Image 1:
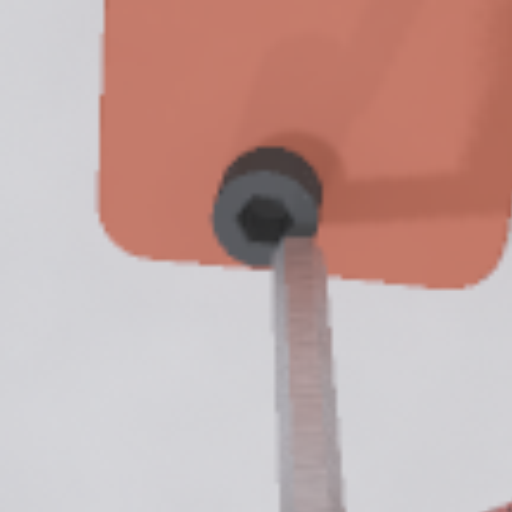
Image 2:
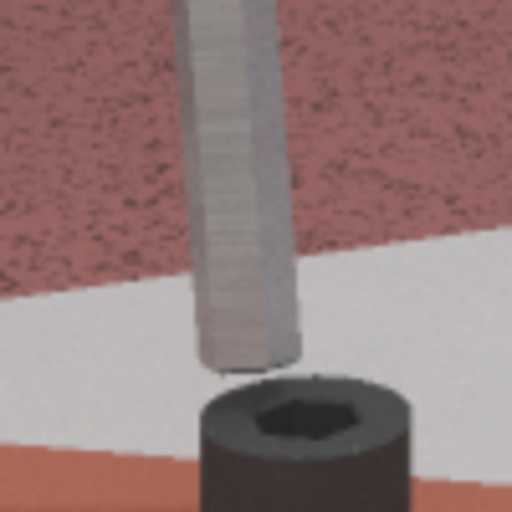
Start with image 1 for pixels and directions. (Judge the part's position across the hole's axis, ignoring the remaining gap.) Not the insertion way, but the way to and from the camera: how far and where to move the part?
3.7 mm closer to the camera
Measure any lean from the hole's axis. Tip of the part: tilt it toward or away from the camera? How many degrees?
Away, 9°
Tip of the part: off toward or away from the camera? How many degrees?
Toward, 9°
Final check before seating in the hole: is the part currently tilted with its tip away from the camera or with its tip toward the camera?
It is tilted with its tip 9° toward the camera.
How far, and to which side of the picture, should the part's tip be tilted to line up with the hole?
7° to the right
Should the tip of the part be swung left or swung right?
It should be swung right.
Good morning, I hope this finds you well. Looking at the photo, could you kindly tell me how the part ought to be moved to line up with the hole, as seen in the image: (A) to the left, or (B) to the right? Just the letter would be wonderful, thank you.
A
